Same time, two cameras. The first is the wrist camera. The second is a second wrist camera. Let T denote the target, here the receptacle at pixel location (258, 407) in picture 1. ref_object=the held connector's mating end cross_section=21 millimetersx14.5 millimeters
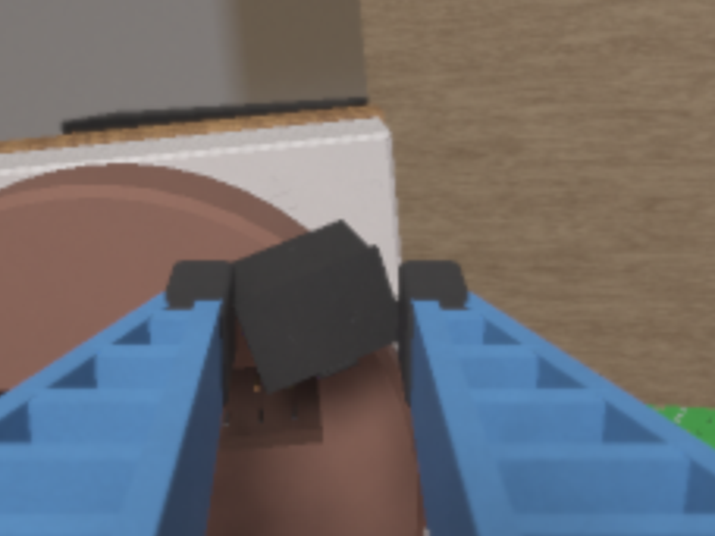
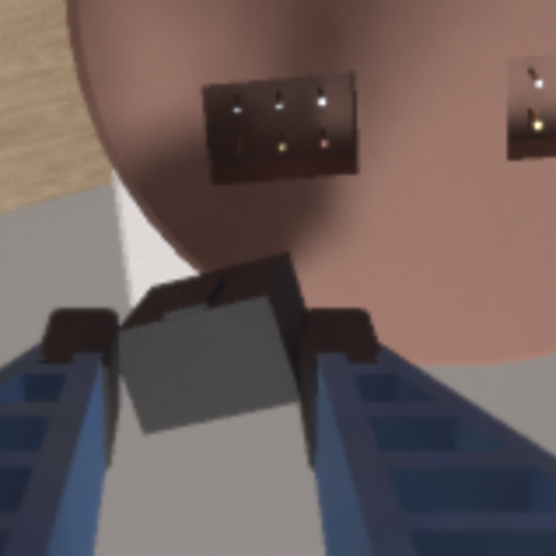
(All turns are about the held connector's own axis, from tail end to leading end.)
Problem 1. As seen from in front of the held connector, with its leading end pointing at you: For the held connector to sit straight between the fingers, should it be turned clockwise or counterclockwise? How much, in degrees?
18° counterclockwise
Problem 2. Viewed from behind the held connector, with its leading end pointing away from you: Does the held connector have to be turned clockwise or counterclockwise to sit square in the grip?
Clockwise
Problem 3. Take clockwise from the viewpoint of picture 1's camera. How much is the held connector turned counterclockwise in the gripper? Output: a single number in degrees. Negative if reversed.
18
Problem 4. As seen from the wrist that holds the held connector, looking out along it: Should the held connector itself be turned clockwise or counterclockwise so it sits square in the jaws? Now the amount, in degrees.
18° clockwise
